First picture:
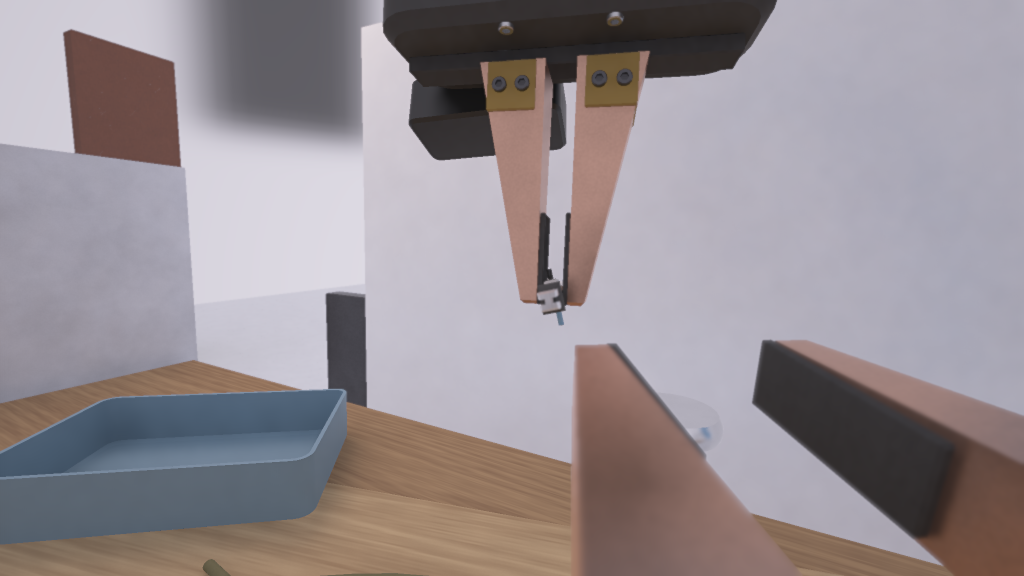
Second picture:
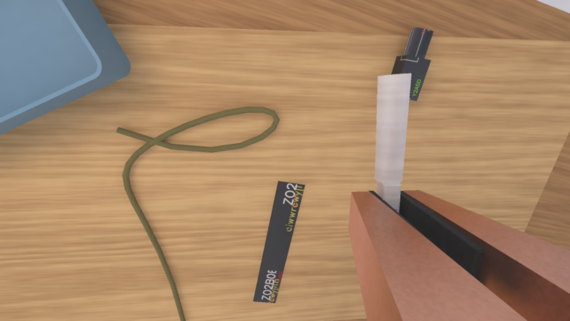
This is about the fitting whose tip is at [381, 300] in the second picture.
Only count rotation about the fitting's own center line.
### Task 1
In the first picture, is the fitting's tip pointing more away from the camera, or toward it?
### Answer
Toward

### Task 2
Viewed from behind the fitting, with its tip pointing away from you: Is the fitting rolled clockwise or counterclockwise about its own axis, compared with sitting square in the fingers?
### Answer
Clockwise

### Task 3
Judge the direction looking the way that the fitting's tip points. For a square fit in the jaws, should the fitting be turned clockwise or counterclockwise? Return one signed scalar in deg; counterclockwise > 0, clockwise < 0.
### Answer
14
